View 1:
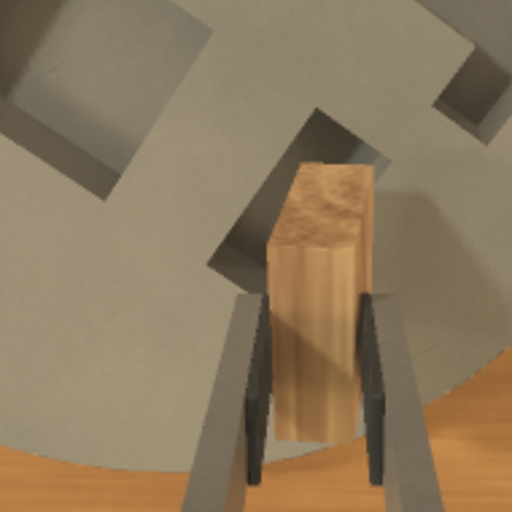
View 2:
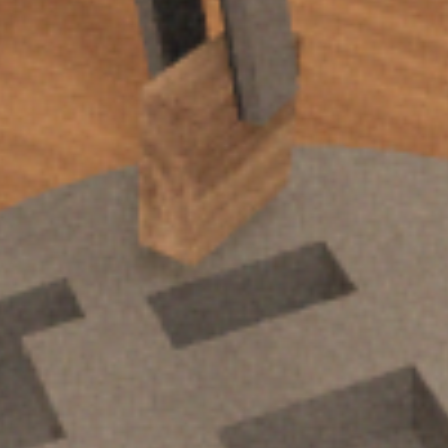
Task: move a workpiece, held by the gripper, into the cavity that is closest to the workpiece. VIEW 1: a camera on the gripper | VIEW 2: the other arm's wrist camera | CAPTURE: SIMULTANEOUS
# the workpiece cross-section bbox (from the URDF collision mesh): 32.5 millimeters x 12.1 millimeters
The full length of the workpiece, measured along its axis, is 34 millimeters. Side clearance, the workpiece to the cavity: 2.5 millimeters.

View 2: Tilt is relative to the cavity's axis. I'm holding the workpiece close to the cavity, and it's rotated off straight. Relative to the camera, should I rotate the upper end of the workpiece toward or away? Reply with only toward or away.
toward
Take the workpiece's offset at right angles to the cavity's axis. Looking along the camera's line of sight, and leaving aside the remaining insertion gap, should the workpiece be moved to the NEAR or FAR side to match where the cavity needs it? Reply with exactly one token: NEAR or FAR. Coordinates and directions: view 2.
NEAR
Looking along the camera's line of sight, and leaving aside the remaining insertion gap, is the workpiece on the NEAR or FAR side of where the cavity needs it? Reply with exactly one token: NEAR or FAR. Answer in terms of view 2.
FAR
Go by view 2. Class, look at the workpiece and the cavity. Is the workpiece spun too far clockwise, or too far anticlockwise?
anticlockwise
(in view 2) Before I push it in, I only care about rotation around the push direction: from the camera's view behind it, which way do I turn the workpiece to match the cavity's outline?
Clockwise
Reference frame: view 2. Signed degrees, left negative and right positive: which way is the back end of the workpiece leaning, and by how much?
+7°
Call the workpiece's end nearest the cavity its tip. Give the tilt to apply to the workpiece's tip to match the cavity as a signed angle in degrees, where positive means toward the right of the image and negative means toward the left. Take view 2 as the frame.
+7°
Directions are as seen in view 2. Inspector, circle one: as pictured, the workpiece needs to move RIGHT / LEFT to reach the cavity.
Right
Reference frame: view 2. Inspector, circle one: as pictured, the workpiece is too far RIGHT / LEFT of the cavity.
Left
